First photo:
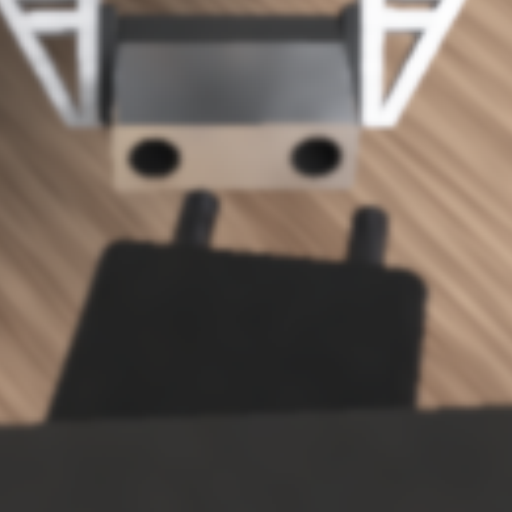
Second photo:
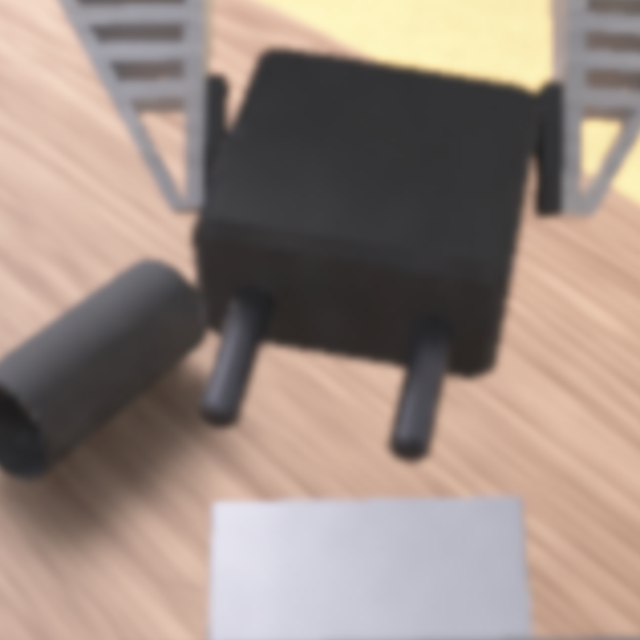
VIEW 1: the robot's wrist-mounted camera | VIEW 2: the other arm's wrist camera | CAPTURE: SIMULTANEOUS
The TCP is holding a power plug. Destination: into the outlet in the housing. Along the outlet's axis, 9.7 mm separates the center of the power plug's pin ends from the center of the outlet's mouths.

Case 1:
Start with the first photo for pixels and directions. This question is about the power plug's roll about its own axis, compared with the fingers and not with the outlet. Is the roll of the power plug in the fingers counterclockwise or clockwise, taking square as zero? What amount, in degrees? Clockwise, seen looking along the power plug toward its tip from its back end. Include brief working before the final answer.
Across its tip, its midline runs from (184, 198) to (390, 218)
Square in the fingers, that would run from (184, 197) to (390, 218)
So it's rolled about 0°
So: 0°
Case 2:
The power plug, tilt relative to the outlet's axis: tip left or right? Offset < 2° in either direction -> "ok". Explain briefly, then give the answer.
Tip at (286, 207)
20 mm back along its center line: (258, 338)
If it were straight, that would be at (300, 337)
The difference has a component of 41.2 px left
At about 9.9 px/mm, that's 41.2 / 9.9 = 4.2 mm
Its back end leans asin(4.2 / 20) = 12° that way, so its tip points right
So: Right
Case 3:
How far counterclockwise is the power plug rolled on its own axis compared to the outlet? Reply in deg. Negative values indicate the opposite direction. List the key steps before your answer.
Across its tip, its midline runs from (184, 198) to (390, 218)
Matched to the outlet, that would run from (184, 194) to (389, 221)
So it's rolled about 2° counterclockwise
So: 2
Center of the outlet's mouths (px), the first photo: (235, 157)
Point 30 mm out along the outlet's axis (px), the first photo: (247, 344)
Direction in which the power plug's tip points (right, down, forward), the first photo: [0.16, -0.73, 0.67]
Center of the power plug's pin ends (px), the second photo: (311, 436)
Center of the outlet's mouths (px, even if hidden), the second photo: (367, 525)
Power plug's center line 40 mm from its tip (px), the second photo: (386, 154)
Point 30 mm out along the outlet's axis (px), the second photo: (362, 278)
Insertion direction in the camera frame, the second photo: [0.02, 0.90, -0.44]
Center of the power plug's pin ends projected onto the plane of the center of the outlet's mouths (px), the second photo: (311, 523)
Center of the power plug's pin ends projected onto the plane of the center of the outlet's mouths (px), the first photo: (280, 153)
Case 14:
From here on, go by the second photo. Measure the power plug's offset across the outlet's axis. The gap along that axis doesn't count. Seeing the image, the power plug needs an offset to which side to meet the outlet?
The right
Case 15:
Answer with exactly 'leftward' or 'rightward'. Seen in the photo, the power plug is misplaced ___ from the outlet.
leftward
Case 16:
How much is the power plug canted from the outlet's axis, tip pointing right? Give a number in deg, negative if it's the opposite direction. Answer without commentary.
-12
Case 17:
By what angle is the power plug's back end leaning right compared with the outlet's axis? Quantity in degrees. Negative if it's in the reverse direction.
12
